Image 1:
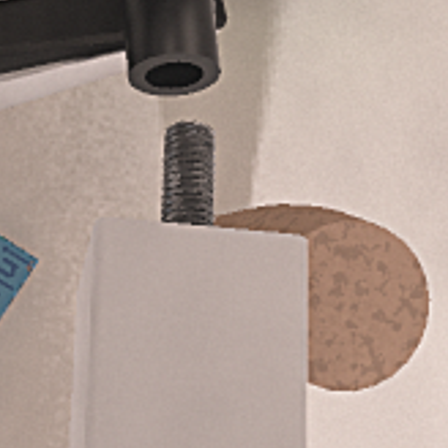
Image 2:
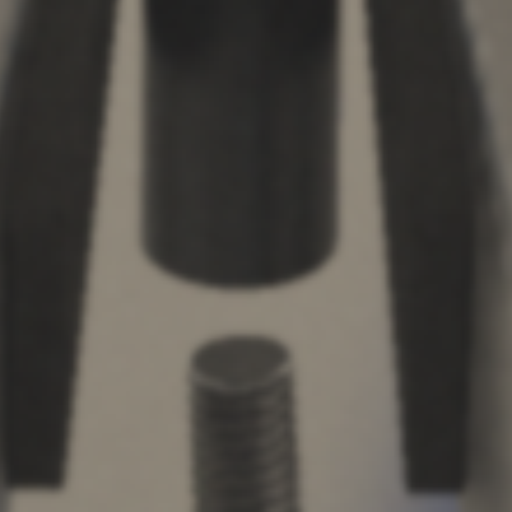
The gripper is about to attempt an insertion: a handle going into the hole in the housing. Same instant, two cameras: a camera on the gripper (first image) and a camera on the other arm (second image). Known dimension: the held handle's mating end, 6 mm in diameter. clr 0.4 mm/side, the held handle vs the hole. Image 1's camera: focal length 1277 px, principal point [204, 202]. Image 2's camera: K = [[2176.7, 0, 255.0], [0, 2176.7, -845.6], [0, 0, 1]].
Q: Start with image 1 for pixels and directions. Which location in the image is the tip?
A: [189, 132]
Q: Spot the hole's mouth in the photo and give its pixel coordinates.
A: [174, 75]
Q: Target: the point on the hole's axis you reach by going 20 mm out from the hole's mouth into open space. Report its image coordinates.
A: [188, 236]
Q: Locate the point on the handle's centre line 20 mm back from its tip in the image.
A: [185, 295]
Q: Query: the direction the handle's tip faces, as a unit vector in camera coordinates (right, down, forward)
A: [0.02, -0.90, 0.44]
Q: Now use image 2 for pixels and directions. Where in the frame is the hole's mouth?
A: [238, 235]
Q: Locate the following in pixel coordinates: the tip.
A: [239, 357]
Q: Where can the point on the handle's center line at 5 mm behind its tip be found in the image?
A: [244, 453]
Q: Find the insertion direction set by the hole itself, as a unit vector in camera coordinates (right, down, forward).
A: [0.01, -1.00, -0.03]
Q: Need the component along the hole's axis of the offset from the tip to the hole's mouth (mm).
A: 7.4
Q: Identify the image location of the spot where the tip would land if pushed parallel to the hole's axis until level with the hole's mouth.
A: [241, 223]
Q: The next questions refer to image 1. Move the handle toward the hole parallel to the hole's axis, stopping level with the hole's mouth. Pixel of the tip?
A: [184, 75]
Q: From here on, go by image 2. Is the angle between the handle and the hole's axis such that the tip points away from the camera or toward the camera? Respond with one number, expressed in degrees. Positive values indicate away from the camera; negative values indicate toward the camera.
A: 6.7
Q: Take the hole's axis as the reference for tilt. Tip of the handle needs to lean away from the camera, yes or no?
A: No
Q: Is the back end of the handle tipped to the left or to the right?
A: right
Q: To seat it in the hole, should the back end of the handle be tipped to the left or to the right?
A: left
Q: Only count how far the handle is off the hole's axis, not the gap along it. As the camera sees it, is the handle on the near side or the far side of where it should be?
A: the far side
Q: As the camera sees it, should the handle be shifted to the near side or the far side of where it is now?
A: the near side
